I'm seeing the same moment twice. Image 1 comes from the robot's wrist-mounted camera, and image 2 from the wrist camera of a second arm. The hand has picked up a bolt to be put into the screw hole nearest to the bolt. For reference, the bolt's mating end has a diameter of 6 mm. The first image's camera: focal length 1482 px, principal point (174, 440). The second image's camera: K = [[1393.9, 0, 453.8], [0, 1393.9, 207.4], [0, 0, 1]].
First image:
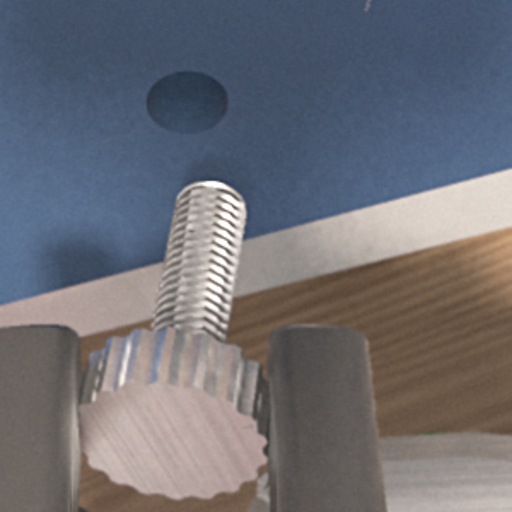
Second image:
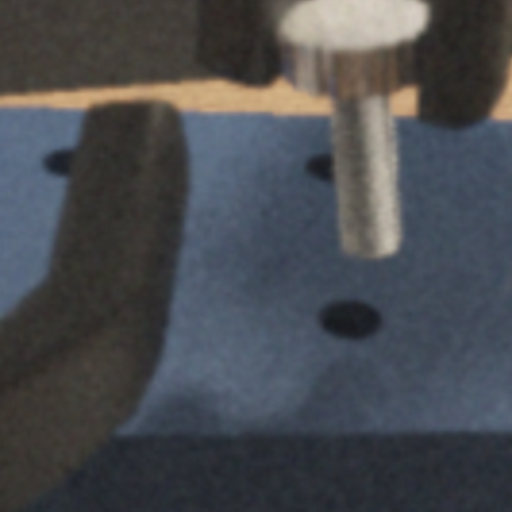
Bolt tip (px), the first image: (211, 205)
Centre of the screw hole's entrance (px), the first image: (187, 103)
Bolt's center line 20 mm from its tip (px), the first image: (177, 397)
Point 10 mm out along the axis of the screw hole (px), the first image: (188, 187)
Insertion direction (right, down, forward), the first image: [0.00, -0.81, 0.58]
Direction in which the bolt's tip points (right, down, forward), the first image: [0.14, -0.80, 0.58]
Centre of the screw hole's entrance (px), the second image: (350, 319)
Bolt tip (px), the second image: (371, 244)
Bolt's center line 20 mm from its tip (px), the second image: (357, 61)
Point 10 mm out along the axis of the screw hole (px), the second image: (356, 240)
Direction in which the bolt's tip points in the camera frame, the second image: [0.04, 0.87, 0.49]
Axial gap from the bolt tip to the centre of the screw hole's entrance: 10.7 mm
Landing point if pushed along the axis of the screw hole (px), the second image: (364, 330)
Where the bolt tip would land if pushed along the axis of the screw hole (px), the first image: (209, 115)

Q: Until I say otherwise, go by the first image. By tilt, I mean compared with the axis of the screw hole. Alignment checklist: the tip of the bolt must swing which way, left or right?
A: left

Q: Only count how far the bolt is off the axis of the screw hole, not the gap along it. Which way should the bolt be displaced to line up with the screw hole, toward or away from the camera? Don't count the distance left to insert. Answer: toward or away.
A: toward

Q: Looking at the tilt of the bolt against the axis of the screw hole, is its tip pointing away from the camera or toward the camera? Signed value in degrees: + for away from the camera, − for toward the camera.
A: 0
